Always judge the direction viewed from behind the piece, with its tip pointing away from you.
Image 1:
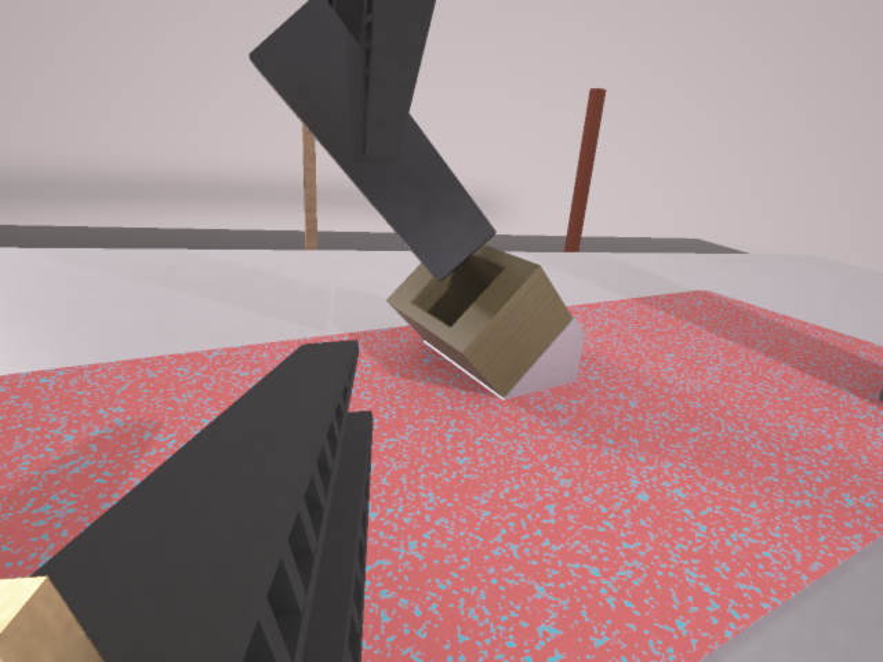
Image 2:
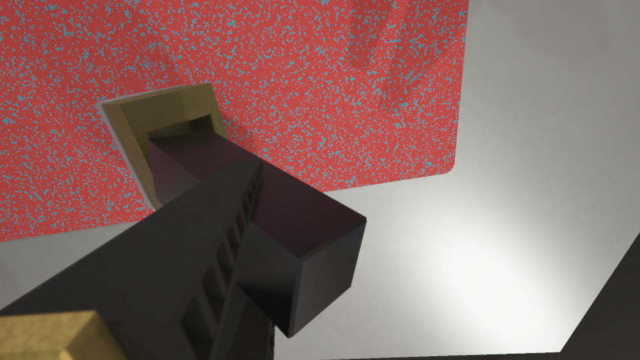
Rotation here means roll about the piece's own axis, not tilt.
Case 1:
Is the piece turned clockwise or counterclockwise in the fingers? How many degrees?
Clockwise, 9°
